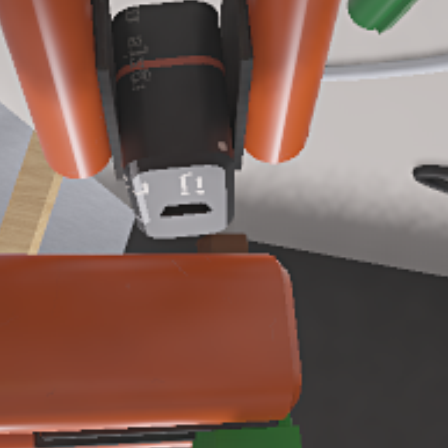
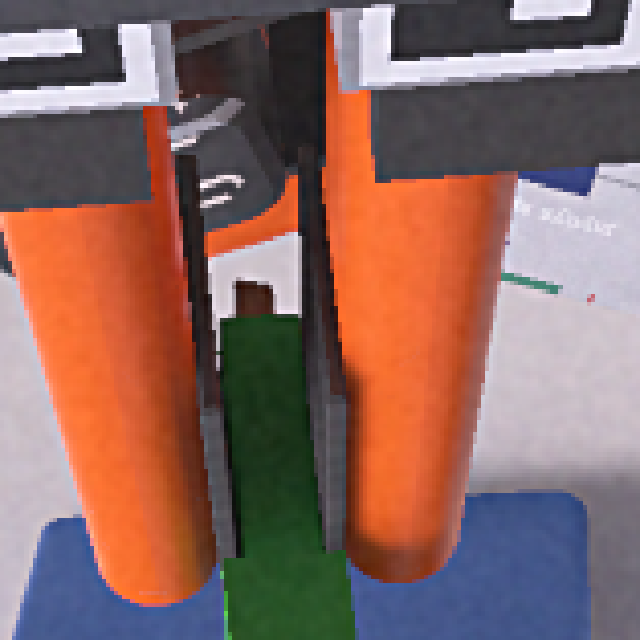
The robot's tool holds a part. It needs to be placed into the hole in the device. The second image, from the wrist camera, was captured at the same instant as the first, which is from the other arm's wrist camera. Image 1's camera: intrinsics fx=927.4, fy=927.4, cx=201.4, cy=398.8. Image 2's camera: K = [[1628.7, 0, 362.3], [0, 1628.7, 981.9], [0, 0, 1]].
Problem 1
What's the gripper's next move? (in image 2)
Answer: Roll the part 20 degrees counterclockwise, as seen from its rear end. Move the part 12.6 mm left and 1.5 mm closer to the camera. Then push it straight in.

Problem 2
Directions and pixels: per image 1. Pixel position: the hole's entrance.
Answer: [185, 209]

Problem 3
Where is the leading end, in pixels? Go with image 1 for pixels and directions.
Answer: [224, 237]

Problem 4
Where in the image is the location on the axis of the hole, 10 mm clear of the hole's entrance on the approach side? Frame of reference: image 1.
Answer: [191, 270]

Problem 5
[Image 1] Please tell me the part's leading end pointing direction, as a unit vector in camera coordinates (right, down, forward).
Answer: [-0.09, -0.98, 0.17]

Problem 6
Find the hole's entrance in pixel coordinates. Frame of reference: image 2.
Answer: [104, 215]

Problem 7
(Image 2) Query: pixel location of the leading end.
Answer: [253, 304]

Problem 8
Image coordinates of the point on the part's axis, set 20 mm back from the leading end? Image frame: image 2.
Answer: [274, 501]

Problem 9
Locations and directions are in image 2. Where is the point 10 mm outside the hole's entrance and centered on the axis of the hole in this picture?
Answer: [114, 311]

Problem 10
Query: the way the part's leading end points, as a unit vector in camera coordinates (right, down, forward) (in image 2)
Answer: [-0.11, -0.97, 0.22]

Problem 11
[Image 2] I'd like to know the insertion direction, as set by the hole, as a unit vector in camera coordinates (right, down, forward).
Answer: [-0.13, -0.97, 0.22]

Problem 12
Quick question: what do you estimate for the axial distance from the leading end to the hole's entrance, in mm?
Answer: 9.5

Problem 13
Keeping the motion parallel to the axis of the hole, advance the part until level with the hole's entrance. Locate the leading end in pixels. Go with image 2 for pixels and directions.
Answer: [241, 214]

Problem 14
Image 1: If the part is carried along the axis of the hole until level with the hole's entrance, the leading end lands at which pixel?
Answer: [218, 175]

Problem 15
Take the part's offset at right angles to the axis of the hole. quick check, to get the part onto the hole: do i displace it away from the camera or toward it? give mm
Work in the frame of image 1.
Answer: away from the camera, 11.5 mm

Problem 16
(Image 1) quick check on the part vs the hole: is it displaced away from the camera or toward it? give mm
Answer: toward the camera, 11.5 mm

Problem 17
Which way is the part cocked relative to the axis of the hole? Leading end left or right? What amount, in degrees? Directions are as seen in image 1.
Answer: 0 degrees
